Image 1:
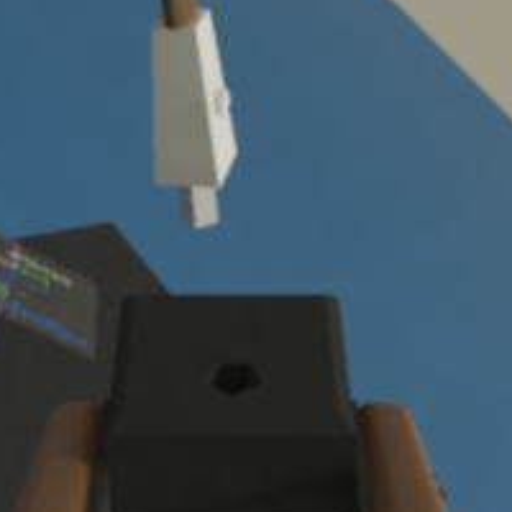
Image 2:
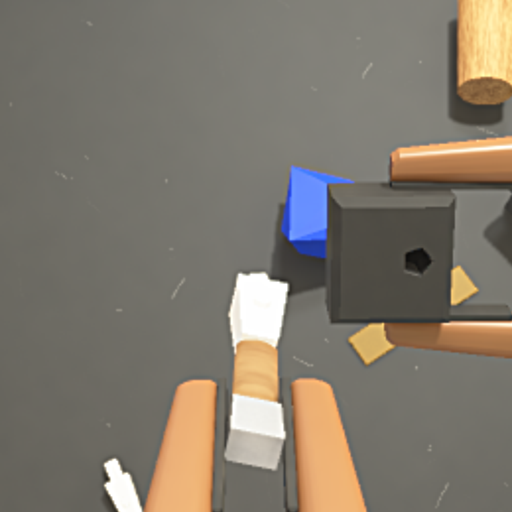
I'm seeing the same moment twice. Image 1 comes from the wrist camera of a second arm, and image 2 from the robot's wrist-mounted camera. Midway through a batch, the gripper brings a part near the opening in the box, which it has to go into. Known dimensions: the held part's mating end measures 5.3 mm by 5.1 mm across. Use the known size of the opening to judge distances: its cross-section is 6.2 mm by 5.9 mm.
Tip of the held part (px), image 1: (201, 218)
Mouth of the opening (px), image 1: (233, 376)
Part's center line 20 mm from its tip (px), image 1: (188, 93)
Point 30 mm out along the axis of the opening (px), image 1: (233, 160)
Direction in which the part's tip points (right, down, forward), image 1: [0.08, 0.86, 0.50]
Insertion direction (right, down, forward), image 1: [0.00, 0.86, 0.52]
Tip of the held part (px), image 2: (258, 283)
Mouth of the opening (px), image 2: (417, 262)
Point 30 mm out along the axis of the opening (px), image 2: (445, 311)
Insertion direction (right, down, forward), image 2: [-0.01, -0.25, 0.97]
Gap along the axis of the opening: 0.03 cm
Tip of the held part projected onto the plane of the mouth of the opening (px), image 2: (258, 283)
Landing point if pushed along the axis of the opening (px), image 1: (201, 220)
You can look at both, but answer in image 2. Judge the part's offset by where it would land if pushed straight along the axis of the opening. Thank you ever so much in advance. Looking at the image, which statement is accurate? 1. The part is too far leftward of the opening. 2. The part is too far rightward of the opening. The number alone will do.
1
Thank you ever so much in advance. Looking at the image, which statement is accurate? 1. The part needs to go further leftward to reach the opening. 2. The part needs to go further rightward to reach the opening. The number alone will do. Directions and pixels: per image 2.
2
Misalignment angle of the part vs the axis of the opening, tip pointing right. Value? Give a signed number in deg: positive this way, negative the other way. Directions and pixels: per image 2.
2
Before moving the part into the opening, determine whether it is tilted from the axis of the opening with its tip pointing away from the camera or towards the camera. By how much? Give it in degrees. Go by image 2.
4° towards
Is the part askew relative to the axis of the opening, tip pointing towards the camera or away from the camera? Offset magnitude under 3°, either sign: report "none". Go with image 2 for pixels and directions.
Towards
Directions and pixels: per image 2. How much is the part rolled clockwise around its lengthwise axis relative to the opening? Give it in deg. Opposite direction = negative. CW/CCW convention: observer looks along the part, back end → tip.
13
